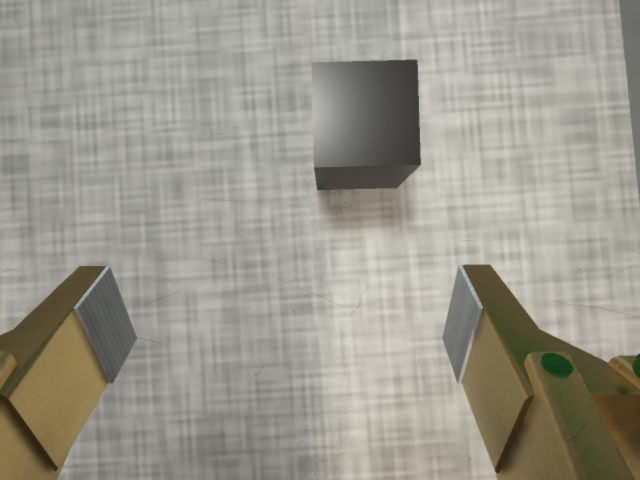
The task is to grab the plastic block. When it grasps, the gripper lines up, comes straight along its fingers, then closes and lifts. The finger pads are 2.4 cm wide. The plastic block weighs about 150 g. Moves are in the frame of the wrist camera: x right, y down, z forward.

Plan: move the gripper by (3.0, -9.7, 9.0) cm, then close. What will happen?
It's held firmly, and lifts cleanly.

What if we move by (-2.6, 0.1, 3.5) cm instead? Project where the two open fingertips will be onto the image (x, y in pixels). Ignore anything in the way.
(101, 289) and (339, 288)

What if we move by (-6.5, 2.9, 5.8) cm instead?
(34, 352) and (236, 352)
